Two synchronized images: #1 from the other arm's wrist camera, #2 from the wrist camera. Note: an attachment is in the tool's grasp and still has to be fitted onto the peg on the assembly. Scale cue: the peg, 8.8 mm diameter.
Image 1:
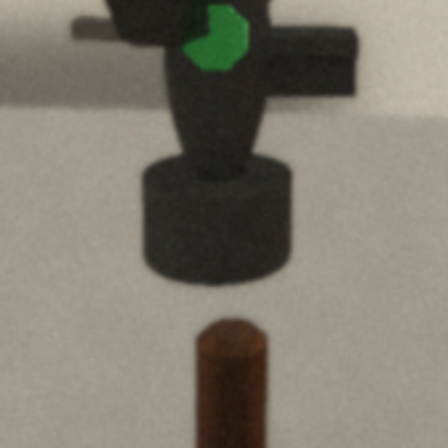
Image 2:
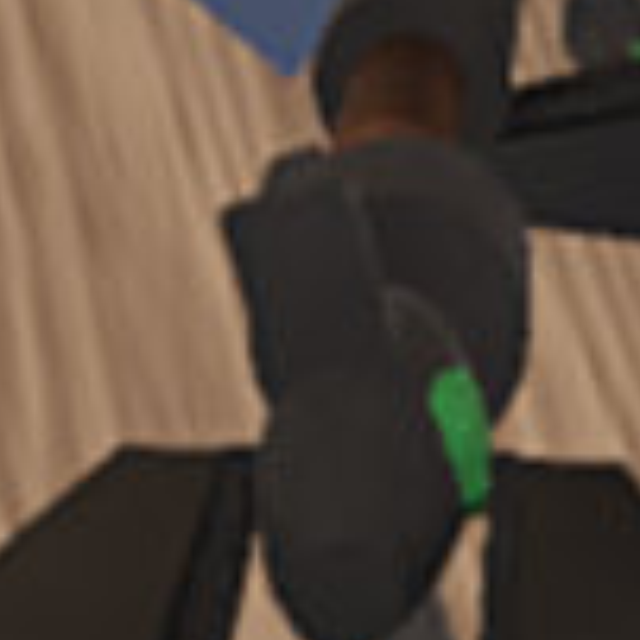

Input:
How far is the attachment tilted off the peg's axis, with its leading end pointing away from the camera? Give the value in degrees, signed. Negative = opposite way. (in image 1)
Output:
1
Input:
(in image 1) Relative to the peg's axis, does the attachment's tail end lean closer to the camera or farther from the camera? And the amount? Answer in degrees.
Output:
closer, 1 degree
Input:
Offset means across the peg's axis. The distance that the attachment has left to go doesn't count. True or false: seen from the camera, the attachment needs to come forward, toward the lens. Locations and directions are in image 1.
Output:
False
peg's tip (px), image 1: (232, 328)
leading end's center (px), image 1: (217, 255)
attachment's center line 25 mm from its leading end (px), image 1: (217, 41)
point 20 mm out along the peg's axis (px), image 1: (233, 166)
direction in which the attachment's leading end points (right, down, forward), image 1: [-0.02, 0.98, 0.22]
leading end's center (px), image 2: (400, 266)
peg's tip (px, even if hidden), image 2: (383, 188)
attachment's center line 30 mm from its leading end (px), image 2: (358, 511)
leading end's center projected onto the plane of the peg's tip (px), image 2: (414, 204)
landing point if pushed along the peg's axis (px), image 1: (217, 335)
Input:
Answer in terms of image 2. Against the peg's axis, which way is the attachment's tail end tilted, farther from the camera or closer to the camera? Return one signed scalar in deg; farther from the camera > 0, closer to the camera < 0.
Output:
-1
